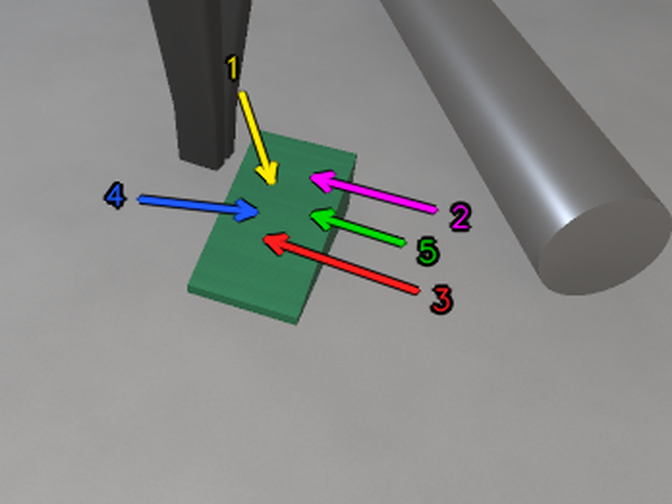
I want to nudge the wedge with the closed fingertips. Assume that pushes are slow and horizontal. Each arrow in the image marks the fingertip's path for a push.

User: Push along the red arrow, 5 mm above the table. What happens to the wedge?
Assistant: It slides, and turns clockwise by about 25° (seen from above).
